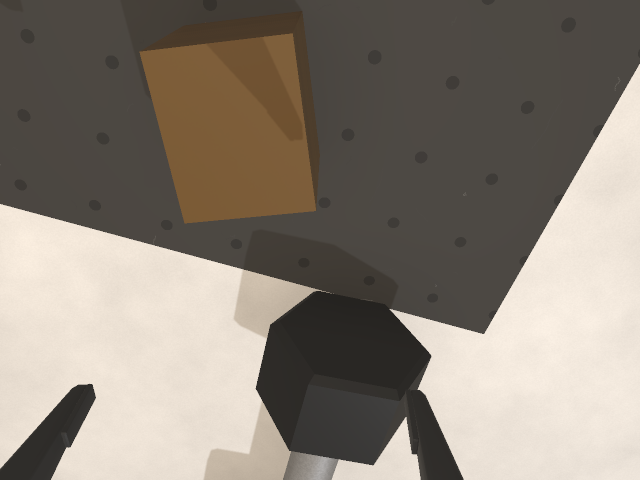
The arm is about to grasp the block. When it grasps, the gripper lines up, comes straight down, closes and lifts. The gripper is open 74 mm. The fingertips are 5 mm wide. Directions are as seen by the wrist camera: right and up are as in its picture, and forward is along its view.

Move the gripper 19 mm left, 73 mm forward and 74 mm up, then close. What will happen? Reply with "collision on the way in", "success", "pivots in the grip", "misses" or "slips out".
success

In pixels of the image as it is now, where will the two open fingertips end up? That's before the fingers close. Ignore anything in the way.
[125, 137] and [323, 139]

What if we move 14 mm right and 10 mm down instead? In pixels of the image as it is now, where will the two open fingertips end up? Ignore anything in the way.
[152, 432] and [463, 438]

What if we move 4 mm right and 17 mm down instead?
[112, 460] and [422, 466]

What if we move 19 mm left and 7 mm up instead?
[15, 361] and [324, 366]
